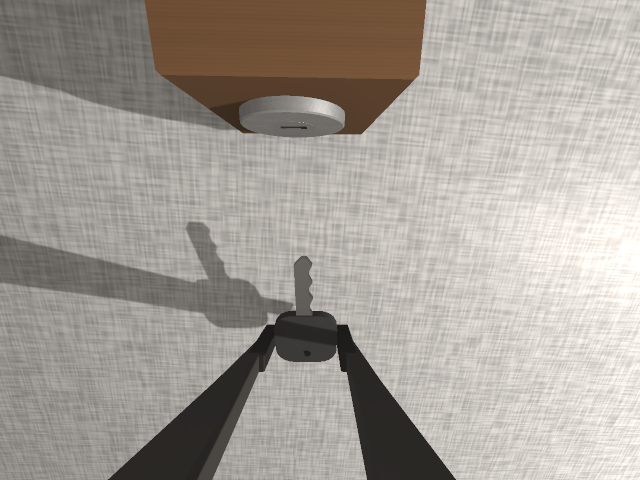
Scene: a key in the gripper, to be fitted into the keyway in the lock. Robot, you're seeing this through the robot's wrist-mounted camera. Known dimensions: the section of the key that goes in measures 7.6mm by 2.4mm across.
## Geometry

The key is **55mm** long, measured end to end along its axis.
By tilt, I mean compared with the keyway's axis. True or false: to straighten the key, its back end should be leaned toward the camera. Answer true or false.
true

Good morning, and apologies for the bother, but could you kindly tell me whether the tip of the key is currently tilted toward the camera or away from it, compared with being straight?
Toward

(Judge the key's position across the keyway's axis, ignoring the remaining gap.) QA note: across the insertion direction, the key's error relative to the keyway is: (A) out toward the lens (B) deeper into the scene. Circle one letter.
B

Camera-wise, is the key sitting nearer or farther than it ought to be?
farther

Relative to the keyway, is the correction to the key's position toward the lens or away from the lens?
Toward the lens

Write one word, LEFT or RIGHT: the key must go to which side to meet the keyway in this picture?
LEFT

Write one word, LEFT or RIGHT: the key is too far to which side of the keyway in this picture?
RIGHT

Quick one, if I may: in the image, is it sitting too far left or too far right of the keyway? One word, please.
right
